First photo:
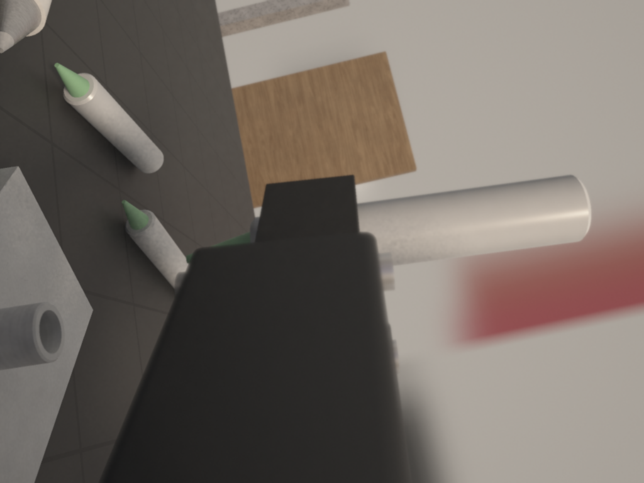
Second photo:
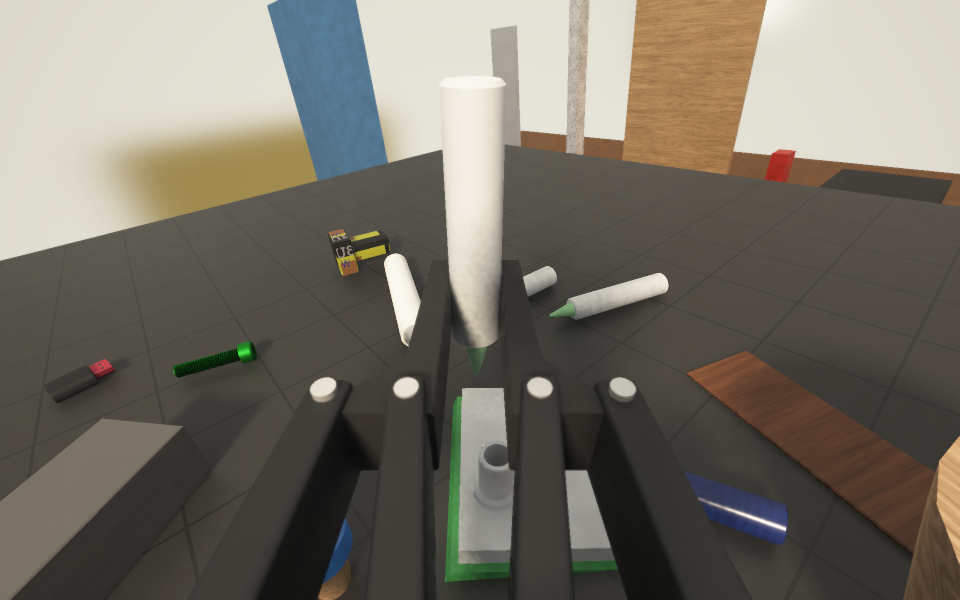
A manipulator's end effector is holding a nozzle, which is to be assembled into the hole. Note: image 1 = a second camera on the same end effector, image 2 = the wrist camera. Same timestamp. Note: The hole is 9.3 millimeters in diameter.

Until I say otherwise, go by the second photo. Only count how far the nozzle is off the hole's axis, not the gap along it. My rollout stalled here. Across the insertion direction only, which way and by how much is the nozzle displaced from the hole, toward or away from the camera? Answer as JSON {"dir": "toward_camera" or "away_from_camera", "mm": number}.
{"dir": "away_from_camera", "mm": 8.3}
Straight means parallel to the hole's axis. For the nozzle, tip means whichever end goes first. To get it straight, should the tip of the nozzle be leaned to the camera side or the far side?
Lean it 2° to the camera side.
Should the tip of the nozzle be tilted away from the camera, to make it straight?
No
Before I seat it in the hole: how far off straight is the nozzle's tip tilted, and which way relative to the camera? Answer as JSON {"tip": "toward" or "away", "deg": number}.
{"tip": "away", "deg": 2}
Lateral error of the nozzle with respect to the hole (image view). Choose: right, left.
Left
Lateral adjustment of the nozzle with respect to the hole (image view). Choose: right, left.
Right
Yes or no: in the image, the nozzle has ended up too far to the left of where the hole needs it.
Yes
